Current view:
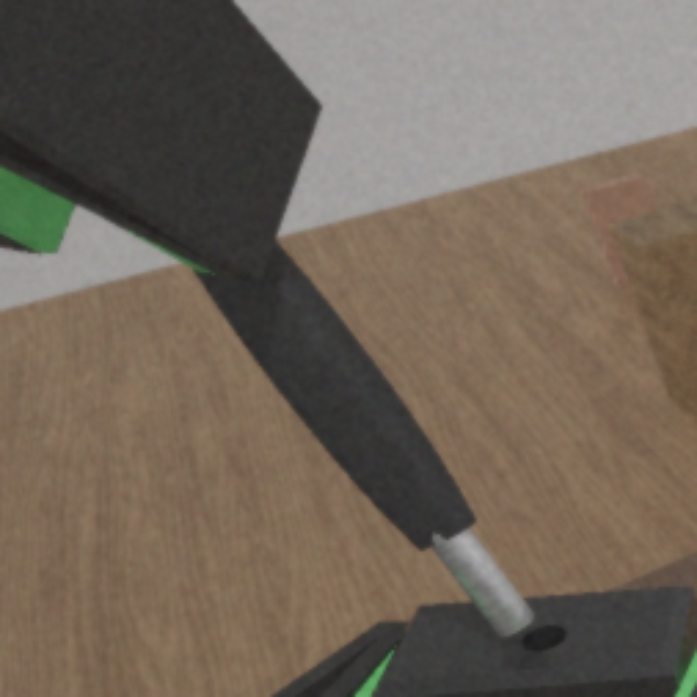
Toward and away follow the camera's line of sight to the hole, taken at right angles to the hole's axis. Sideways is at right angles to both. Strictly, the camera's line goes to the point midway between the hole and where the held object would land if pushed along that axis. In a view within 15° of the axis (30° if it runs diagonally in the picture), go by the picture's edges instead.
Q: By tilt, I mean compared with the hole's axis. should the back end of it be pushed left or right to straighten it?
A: right
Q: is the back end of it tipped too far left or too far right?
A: left
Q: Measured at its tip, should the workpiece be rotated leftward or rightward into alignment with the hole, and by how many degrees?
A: Leftward, 15°
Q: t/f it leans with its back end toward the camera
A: false
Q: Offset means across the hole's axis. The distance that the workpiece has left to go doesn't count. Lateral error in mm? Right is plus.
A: -1.8 mm
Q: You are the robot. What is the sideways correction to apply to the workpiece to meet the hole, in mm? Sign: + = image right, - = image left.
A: +1.8 mm
